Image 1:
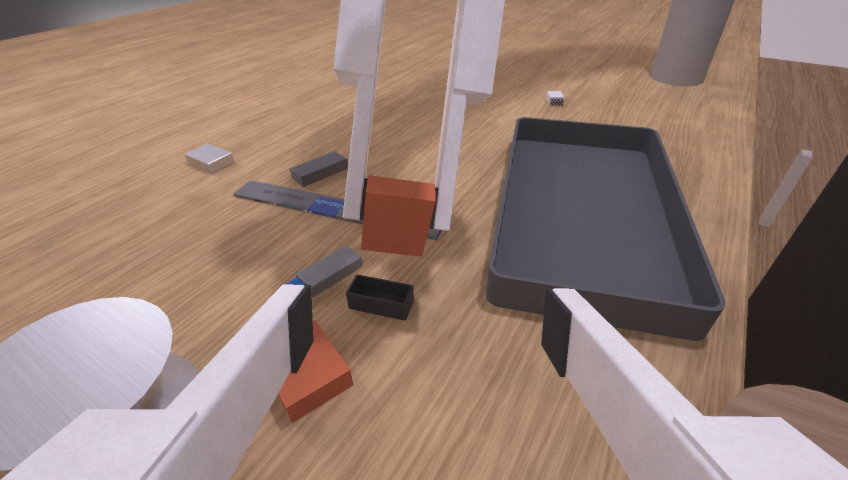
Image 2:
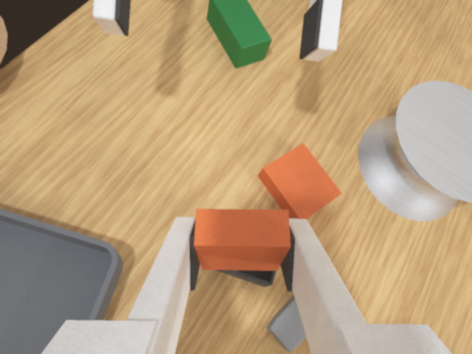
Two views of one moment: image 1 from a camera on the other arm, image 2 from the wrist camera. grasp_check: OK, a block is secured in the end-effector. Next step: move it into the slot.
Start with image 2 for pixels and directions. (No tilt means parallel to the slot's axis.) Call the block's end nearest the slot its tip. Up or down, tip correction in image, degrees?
Up 5.5°
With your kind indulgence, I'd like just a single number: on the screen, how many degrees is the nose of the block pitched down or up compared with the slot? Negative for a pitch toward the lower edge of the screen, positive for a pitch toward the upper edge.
-5.5°
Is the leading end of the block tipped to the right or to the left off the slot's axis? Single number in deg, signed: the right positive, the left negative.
+10.0
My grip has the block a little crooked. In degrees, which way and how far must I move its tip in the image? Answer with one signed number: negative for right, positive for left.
10.0°
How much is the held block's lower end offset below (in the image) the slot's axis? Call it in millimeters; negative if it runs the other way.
+3
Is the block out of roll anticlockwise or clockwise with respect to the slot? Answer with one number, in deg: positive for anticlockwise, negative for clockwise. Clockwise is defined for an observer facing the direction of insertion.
+16.0
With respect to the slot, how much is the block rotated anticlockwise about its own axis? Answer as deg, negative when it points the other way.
+16.0
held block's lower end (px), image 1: [392, 244]
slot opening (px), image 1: [379, 289]
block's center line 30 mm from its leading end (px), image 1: [399, 200]
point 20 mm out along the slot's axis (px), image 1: [376, 262]
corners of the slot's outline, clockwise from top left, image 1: [357, 275], [410, 286], [403, 303], [348, 292]
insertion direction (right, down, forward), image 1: [0.01, 0.78, 0.63]
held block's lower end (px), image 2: [239, 255]
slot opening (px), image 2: [244, 259]
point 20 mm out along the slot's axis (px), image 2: [253, 253]
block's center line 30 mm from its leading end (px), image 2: [241, 233]
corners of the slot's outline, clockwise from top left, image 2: [219, 236], [277, 256], [270, 282], [211, 261]
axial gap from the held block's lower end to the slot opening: 30 mm
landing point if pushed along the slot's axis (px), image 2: [227, 263]
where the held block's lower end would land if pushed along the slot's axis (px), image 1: [395, 285]
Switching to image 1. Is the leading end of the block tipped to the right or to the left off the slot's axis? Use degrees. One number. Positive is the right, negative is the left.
-9.4
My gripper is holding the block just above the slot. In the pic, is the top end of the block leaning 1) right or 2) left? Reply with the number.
1
